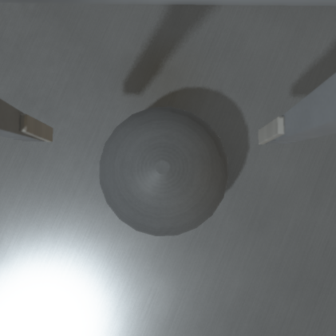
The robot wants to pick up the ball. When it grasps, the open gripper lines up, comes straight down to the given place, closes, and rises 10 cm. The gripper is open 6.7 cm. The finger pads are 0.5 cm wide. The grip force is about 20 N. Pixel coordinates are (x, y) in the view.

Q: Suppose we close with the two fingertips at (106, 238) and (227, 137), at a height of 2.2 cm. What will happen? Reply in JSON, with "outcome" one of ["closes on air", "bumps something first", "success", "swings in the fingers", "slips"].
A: {"outcome": "success"}
